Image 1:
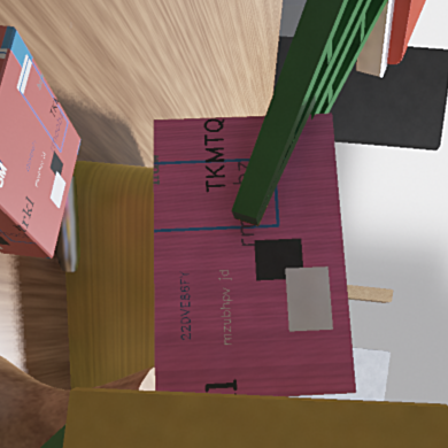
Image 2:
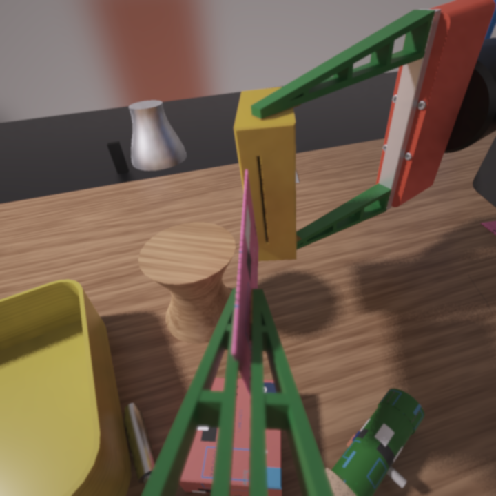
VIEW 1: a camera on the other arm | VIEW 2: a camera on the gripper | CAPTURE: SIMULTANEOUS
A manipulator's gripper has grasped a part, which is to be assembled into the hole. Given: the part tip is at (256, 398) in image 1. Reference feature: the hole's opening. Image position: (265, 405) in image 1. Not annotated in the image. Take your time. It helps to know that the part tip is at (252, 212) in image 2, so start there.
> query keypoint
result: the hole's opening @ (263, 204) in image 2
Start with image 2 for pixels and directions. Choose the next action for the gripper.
Tilt the part's rear end 5° closer to the camera, pivoting on its leading end. Move the part 5.2 mm right and 3.4 mm closer to the camera. Then guide it straight in.
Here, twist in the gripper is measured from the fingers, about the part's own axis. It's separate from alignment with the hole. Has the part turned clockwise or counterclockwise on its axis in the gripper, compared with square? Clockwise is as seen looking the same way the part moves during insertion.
counterclockwise
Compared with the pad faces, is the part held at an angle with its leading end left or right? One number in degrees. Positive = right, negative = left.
0
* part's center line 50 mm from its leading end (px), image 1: (248, 226)
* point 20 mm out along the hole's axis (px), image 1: (269, 330)
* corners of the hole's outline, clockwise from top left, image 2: (257, 159), (259, 158), (267, 241), (265, 241)
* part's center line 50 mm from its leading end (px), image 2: (249, 294)
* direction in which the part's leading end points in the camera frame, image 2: [0.03, -0.76, 0.64]
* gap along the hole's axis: 2.7 mm
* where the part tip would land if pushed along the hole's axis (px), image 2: (253, 209)
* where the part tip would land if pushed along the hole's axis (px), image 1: (255, 407)
